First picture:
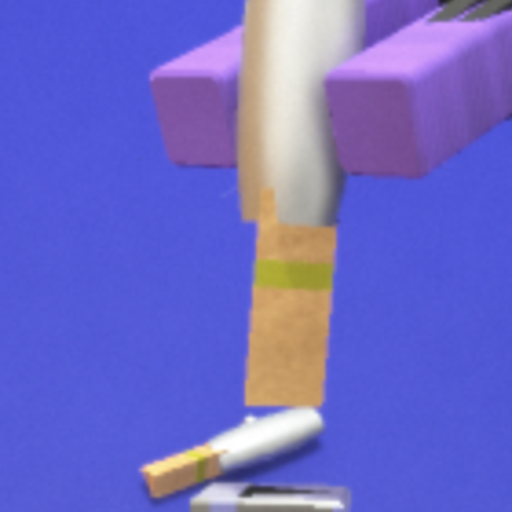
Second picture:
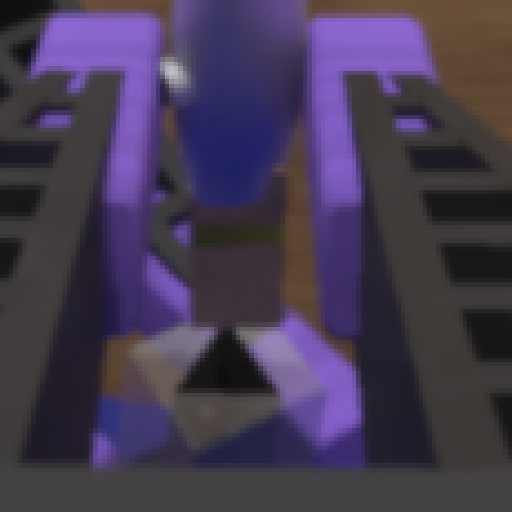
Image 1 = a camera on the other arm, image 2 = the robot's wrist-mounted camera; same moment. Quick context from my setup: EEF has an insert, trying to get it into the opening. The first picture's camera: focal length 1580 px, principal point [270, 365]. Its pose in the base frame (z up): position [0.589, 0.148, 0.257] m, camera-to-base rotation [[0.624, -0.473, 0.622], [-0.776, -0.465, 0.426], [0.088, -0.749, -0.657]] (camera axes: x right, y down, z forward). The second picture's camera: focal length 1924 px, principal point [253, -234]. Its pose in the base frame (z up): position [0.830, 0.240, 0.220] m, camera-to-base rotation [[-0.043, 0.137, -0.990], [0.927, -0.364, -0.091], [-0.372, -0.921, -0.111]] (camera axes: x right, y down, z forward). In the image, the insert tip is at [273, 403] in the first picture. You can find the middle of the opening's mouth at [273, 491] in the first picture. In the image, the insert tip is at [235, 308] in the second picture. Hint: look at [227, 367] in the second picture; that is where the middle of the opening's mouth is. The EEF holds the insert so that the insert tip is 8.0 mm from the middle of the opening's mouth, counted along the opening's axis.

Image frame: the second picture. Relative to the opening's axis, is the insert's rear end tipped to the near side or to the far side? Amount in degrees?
Near side, 0.8 degrees
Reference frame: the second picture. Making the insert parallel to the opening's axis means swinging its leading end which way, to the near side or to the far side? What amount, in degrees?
Near side, 0.8 degrees
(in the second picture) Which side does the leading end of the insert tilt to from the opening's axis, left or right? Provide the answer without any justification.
Right
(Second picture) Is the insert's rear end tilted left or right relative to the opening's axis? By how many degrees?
Left, 4.6 degrees
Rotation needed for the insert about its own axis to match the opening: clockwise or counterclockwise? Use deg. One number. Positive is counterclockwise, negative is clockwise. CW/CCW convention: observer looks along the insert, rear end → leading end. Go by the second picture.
+0.6
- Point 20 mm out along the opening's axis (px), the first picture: [275, 270]
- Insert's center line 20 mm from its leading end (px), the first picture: [291, 181]
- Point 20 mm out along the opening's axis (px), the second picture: [248, 212]
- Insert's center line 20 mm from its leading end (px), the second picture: [238, 143]
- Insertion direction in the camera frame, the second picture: [-0.10, 0.81, 0.57]
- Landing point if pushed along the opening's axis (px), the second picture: [227, 367]
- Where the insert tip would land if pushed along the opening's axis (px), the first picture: [272, 491]
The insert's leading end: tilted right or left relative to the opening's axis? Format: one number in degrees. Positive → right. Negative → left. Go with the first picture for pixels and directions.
-3.8
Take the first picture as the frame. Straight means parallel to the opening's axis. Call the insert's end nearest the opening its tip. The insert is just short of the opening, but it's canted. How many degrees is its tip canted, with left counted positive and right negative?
+3.8°
